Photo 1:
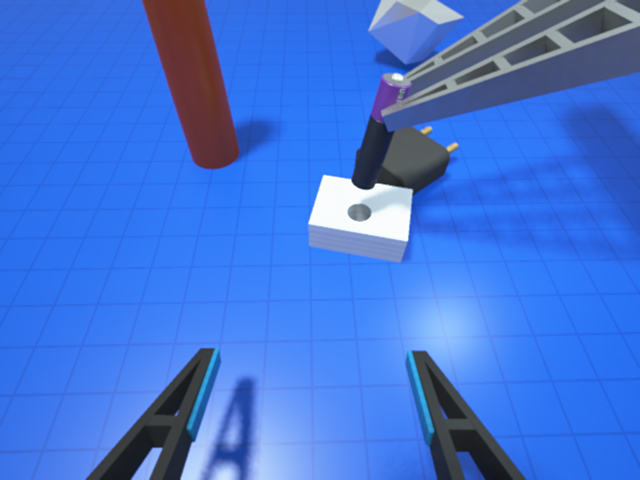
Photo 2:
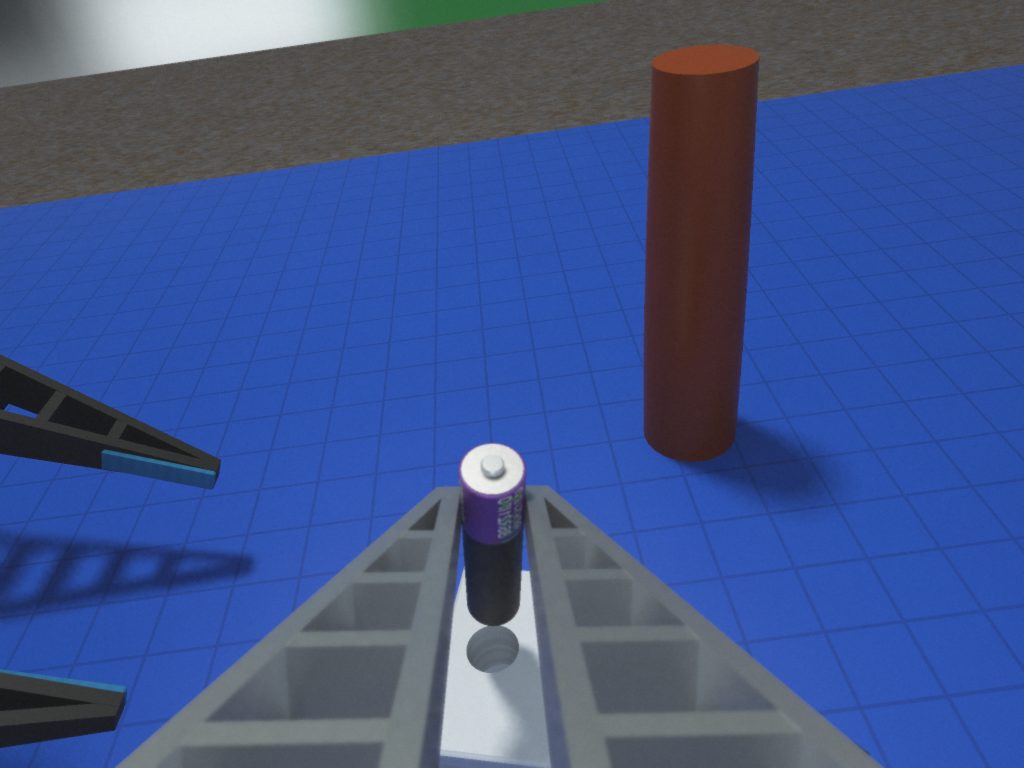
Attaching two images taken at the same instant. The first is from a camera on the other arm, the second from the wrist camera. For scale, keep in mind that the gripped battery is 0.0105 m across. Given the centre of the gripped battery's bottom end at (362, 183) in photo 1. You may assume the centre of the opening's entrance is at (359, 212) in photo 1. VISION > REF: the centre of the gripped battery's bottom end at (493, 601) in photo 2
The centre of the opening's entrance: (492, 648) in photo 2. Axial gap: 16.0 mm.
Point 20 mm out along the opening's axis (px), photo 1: (363, 179)
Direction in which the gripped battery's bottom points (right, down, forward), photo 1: [-0.18, 0.69, 0.71]
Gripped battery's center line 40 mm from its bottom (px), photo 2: (492, 483)
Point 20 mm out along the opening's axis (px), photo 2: (479, 589)
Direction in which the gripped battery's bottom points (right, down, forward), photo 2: [-0.01, 0.68, 0.73]
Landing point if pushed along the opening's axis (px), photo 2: (503, 647)
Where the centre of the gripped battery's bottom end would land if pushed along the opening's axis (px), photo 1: (359, 208)

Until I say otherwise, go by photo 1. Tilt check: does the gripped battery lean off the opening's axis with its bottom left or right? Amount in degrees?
Left, 8.5°

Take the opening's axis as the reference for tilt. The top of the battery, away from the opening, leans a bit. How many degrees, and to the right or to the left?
8.5° to the right

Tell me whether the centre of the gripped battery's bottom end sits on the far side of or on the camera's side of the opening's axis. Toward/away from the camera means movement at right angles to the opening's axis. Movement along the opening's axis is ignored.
Far side

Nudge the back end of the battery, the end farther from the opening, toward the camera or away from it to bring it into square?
Toward the camera

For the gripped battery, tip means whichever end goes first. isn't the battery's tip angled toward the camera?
yes
